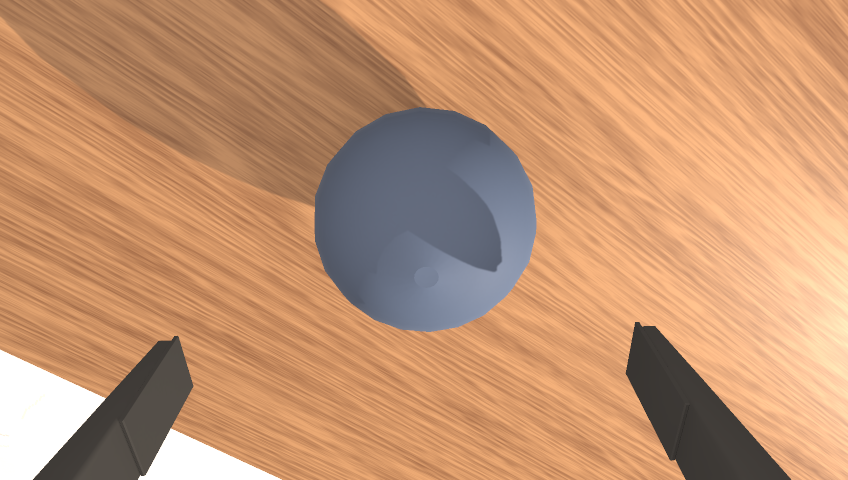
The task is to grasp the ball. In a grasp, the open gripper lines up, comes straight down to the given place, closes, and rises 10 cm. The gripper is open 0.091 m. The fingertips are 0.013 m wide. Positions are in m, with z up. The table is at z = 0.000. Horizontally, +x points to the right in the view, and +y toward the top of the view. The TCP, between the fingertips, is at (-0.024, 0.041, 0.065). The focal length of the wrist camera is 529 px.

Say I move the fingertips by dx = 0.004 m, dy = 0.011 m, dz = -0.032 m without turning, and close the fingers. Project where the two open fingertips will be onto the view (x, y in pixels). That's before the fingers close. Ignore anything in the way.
(243, 241) and (608, 229)

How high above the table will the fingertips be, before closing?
0.033 m

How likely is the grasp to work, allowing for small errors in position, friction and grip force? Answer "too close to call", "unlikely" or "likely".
likely
